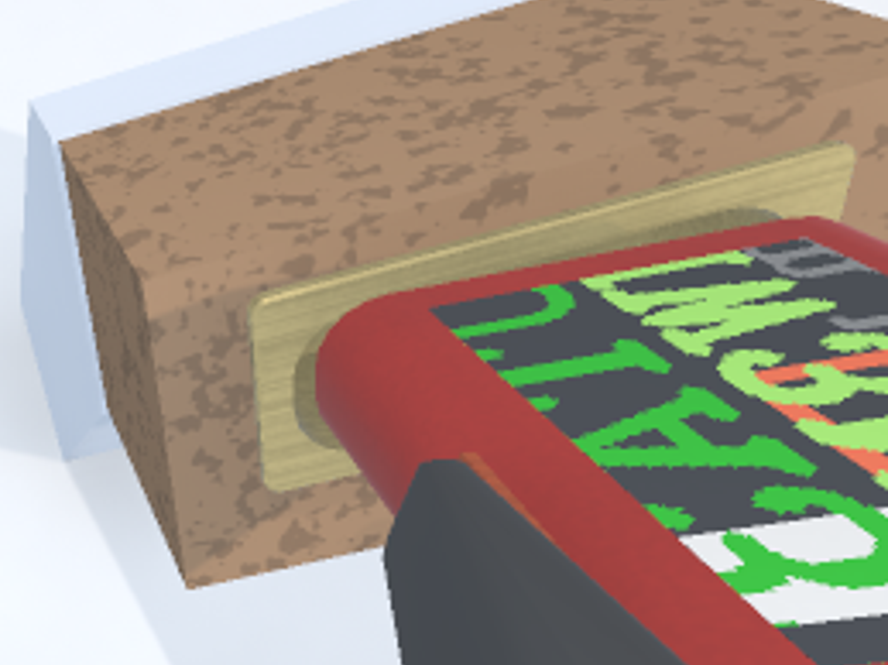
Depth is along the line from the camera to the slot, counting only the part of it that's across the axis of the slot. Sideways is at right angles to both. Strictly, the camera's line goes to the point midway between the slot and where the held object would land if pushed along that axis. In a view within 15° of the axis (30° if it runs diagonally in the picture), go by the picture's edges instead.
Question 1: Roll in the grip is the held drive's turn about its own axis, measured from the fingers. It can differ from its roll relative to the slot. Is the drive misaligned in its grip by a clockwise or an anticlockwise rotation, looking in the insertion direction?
Anticlockwise
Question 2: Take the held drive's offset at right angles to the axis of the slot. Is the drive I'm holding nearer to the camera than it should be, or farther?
It's nearer than it should be.
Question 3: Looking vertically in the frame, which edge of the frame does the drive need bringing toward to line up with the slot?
The bottom edge
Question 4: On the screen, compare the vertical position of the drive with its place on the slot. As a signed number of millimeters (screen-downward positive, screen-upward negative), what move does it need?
+2.4 mm
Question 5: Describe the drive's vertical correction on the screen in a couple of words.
Move it down
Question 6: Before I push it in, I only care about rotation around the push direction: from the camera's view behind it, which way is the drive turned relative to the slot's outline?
Clockwise
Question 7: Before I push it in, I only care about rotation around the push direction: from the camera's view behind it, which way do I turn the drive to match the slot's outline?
Counterclockwise
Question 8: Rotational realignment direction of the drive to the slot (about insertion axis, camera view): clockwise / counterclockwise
counterclockwise
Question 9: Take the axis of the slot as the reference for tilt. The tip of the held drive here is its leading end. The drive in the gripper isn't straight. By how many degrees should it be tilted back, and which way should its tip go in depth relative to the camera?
6°, tip toward the camera
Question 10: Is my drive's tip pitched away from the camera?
Yes.
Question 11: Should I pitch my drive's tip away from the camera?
No.
